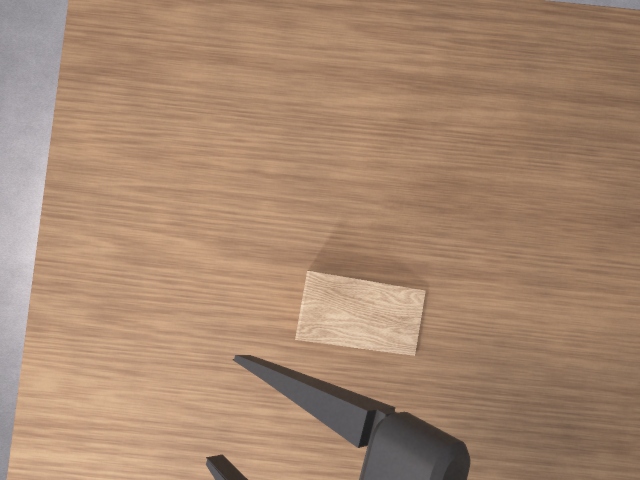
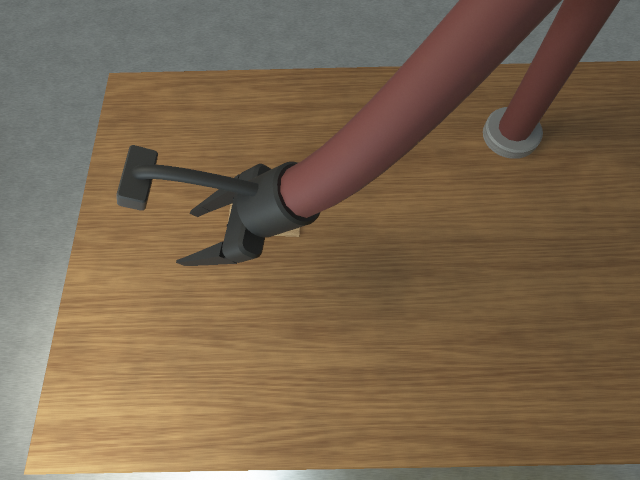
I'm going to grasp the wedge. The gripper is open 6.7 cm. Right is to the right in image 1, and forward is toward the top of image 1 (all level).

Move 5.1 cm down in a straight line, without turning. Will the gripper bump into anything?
No.
